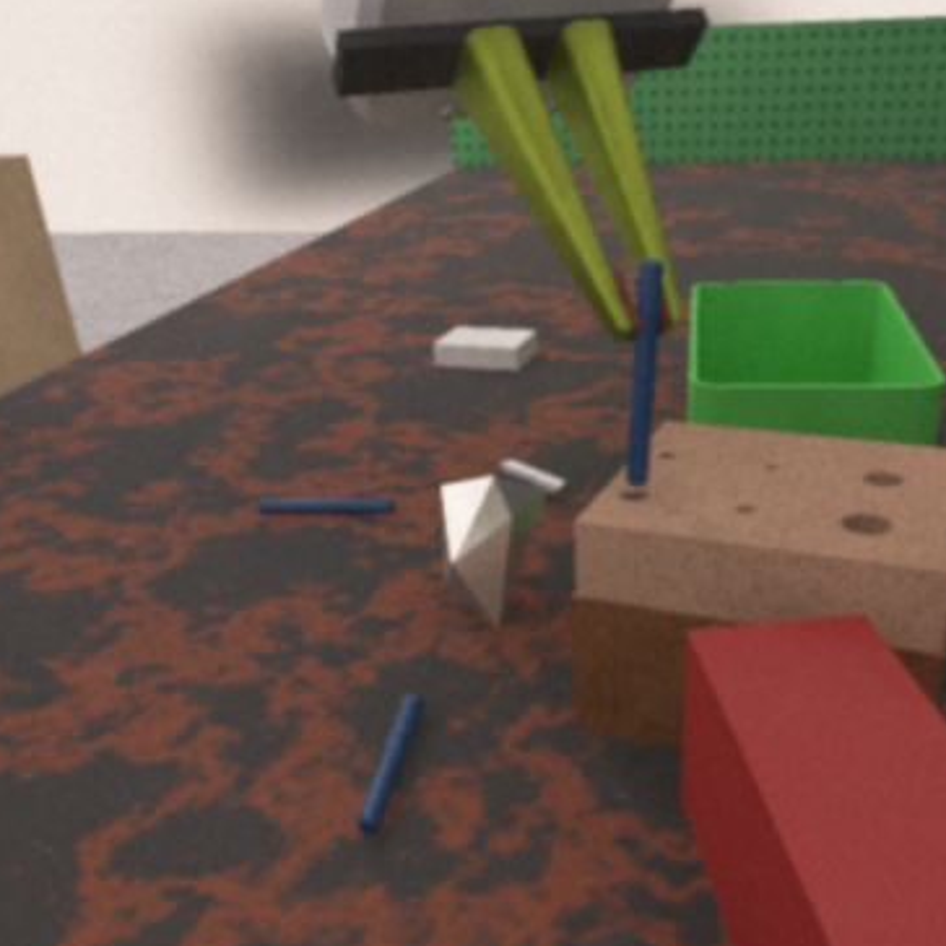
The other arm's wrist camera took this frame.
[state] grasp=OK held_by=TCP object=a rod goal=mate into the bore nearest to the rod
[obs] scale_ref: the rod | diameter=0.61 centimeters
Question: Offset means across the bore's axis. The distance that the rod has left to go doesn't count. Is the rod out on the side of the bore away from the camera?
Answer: Yes
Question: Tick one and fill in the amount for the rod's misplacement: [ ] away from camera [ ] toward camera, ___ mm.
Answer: Away from camera, 3 mm
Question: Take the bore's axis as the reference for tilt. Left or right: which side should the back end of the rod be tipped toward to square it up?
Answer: Left
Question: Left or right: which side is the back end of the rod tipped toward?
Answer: Right
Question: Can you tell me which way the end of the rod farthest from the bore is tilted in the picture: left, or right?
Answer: Right
